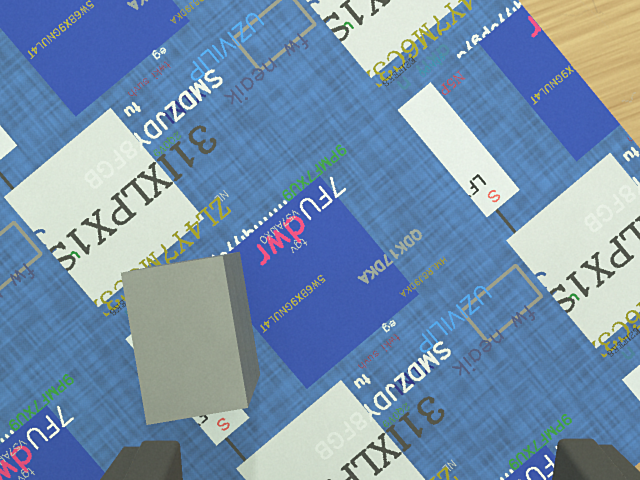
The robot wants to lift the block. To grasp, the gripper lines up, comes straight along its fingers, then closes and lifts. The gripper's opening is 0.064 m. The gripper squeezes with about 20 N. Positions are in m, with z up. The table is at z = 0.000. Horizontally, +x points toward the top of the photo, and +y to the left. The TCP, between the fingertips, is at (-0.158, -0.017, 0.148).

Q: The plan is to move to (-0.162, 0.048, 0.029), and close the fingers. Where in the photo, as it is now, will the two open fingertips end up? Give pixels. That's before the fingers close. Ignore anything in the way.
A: (95, 345) and (254, 345)

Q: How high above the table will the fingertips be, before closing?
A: 0.029 m

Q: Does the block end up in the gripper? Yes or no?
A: Yes
